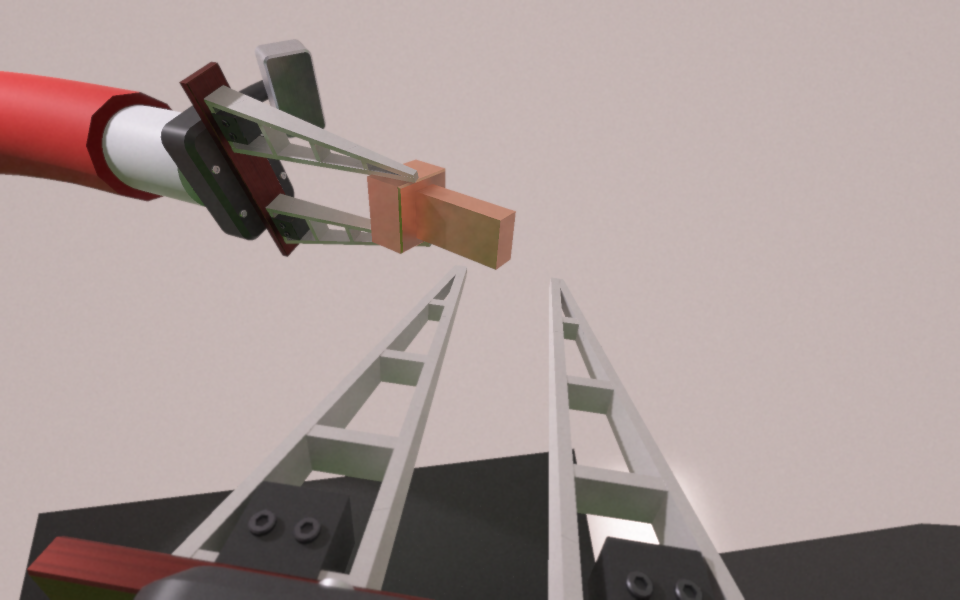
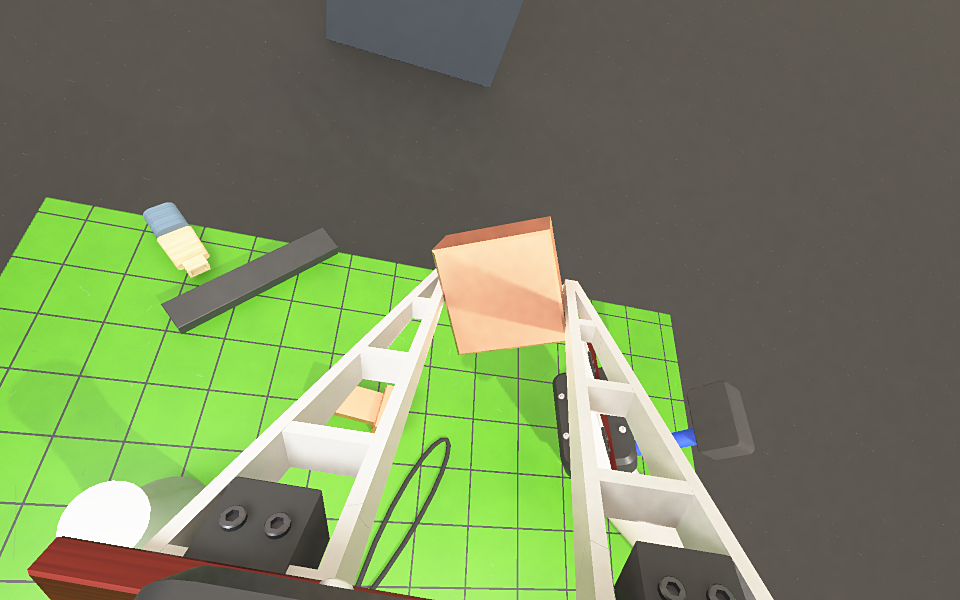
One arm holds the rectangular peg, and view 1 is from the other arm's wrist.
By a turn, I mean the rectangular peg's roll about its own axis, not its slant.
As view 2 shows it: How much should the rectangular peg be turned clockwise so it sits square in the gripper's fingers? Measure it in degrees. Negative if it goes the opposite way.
18
